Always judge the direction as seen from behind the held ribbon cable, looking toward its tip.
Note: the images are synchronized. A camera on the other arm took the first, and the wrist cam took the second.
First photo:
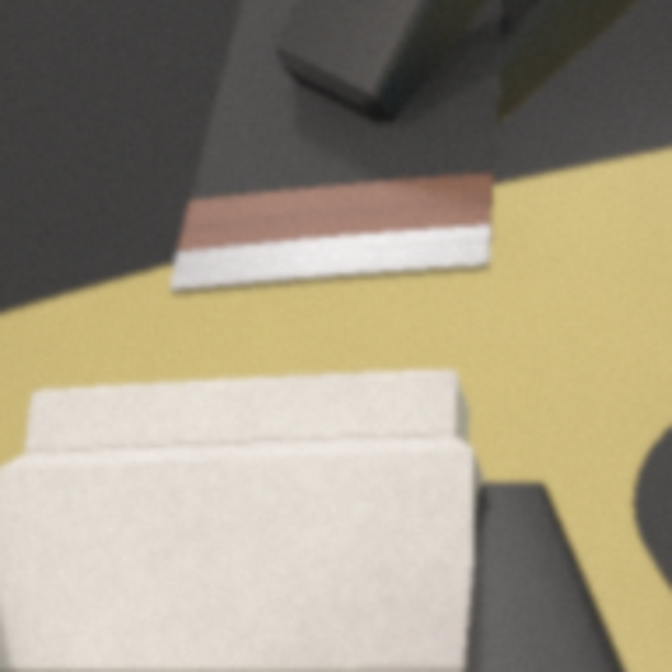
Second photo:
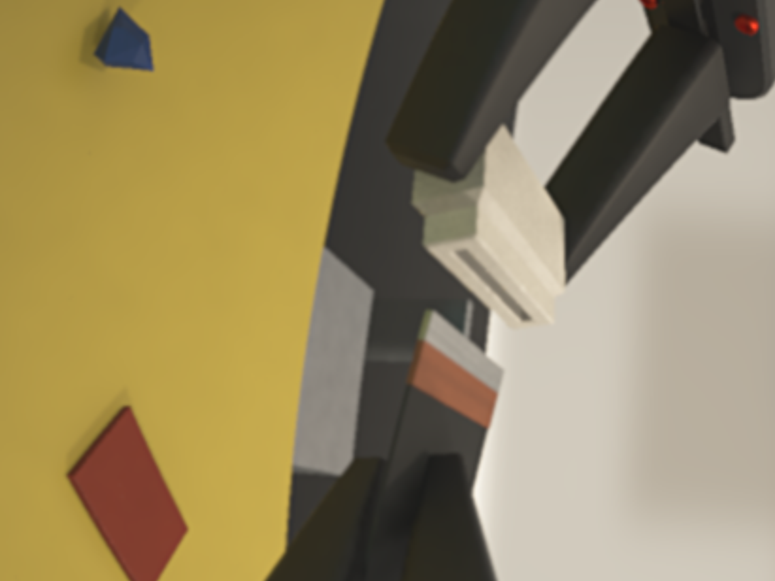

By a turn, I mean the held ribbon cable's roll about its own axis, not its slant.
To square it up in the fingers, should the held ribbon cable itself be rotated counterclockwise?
No
